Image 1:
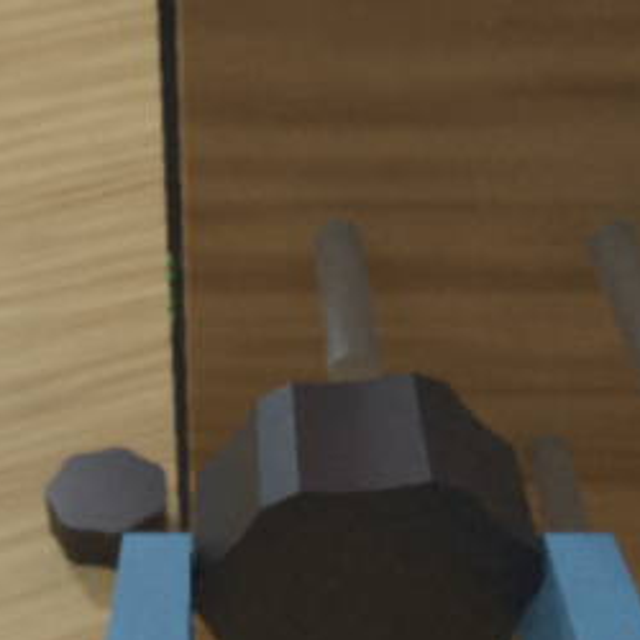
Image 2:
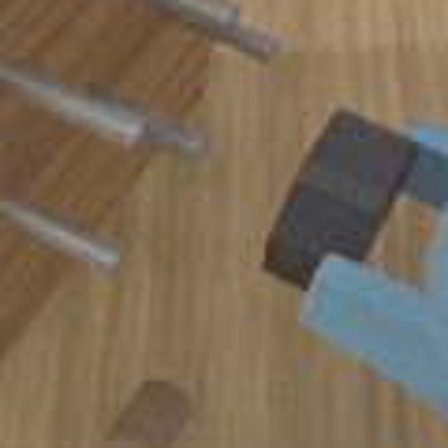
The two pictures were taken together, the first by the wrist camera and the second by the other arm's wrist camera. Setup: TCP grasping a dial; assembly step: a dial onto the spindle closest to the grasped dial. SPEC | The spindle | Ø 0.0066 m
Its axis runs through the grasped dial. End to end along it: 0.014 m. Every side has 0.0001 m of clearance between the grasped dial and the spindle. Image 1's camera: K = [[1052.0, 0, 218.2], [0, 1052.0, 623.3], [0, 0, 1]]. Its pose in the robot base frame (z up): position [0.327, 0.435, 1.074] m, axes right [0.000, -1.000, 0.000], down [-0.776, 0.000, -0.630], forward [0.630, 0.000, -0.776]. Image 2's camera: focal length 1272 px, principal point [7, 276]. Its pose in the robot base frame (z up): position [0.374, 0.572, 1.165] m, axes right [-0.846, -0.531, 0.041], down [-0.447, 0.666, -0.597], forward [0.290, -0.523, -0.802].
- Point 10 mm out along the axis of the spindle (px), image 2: [189, 159]
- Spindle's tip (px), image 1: [355, 374]
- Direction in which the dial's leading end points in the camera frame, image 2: [-0.85, -0.45, 0.29]
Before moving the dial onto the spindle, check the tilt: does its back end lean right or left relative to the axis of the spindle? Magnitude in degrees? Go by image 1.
0.0 deg
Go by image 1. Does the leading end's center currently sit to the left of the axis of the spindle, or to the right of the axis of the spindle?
Left
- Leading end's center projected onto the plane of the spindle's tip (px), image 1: [331, 304]
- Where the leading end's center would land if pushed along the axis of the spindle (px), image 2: [138, 111]
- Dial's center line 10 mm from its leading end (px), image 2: [357, 213]
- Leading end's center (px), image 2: [302, 188]
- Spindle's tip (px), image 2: [141, 136]
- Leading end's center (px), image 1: [353, 497]
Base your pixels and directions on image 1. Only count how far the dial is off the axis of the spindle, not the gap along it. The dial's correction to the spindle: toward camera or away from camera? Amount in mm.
Away from camera, 10.6 mm.
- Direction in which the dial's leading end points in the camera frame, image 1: [0.00, -0.78, 0.63]
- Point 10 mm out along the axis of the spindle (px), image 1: [362, 428]
